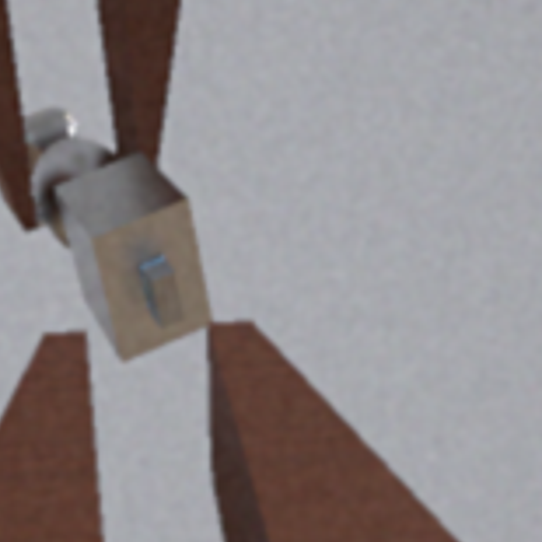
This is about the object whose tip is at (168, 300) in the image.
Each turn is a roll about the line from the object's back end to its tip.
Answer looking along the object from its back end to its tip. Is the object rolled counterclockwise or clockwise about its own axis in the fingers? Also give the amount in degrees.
Clockwise, 6°

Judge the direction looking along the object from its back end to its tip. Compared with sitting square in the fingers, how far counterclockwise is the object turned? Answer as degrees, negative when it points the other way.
-6

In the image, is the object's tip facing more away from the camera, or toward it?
Toward

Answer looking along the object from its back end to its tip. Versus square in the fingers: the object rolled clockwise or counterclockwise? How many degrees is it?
Clockwise, 6°
